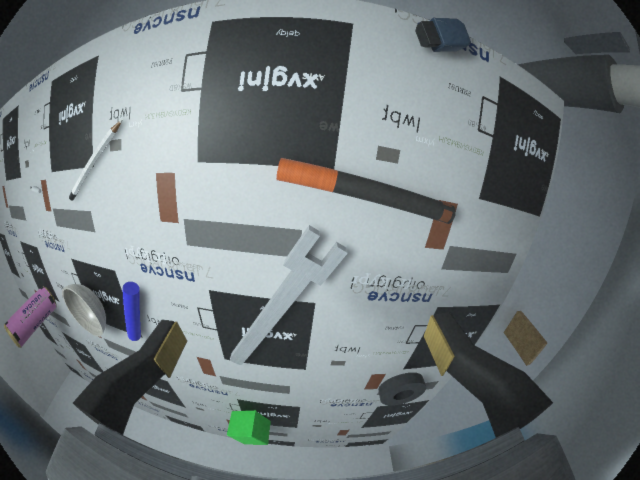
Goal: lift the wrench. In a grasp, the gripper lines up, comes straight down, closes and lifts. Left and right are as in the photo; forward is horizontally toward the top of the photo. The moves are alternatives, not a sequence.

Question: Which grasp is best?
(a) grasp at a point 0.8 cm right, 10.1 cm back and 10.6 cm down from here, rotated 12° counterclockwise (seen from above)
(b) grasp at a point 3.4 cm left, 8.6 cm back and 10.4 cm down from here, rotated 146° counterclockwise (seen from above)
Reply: (b)

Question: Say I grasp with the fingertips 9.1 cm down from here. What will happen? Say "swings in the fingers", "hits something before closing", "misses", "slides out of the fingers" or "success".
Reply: misses

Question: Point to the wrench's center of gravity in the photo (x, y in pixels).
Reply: (274, 310)
